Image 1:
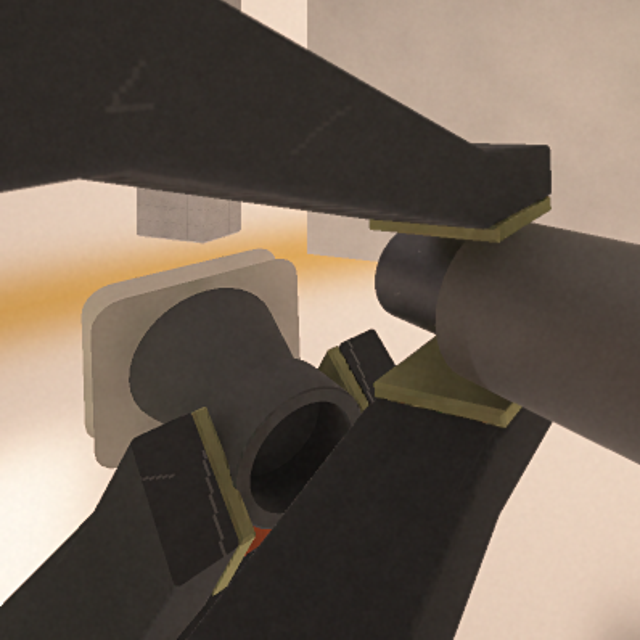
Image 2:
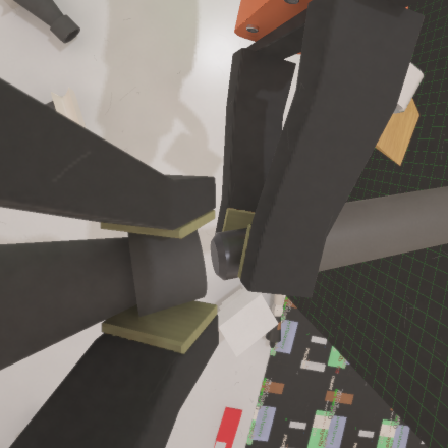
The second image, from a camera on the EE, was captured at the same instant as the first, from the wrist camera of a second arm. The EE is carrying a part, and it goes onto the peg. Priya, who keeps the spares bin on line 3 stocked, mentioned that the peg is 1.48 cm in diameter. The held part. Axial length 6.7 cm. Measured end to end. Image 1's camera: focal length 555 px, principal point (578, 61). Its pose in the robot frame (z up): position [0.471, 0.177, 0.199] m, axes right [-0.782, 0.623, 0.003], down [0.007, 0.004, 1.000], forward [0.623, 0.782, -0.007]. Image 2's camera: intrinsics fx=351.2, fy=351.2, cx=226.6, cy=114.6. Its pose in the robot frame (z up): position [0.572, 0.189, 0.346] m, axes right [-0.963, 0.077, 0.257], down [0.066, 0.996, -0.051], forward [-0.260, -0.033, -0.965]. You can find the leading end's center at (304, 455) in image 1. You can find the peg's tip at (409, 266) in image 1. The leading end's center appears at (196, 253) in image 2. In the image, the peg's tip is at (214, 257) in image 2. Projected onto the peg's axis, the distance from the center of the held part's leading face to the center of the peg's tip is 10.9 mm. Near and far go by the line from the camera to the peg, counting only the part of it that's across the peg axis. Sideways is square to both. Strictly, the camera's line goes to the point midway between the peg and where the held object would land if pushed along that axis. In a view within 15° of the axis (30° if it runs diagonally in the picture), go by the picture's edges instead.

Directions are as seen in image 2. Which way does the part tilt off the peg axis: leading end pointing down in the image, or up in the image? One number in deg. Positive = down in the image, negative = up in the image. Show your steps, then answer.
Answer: Leading end at (196, 253)
30 mm back along its center line: (61, 287)
If it were straight, that would be at (61, 277)
The difference has a component of 10.5 px down in the image
At about 5.01 px/mm, that's 10.5 / 5.01 = 2.1 mm
Its tail end leans asin(2.1 / 30) = 4° that way, so its leading end points up in the image
=> -4

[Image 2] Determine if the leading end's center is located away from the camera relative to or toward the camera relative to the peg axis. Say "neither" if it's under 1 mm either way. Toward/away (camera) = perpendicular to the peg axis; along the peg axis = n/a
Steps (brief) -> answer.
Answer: Image 2: leading end at (196, 253), peg at (214, 257)
Image 1: leading end at (304, 455), peg at (409, 266)
Let g be the gap along the axis, d the offset away from image 2's camera, and s the offset downward in image 2
s ≈ -1.9 mm
In image 2 it looks 4.3 mm out along the axis: 0.98 g + 0.21 d = 4.3
In image 1 it looks 30.6 mm across the axis (down is positive): -0.99 d - 0.17 s = 30.6
Solving: g = 10.9 mm, d = -30.6 mm
=> Toward

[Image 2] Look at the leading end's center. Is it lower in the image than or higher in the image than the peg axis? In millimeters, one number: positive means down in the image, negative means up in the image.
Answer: -1.9

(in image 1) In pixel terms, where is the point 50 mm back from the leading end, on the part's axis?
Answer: (211, 357)

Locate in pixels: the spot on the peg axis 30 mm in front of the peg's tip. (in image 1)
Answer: (319, 236)

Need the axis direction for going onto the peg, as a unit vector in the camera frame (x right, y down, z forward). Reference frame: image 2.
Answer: [0.96, -0.06, 0.28]

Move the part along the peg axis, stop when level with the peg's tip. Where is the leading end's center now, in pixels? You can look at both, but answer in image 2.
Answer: (238, 245)

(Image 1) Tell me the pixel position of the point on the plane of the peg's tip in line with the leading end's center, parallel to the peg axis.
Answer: (339, 486)

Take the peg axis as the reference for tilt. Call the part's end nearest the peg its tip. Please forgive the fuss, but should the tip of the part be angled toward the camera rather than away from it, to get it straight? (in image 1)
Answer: No
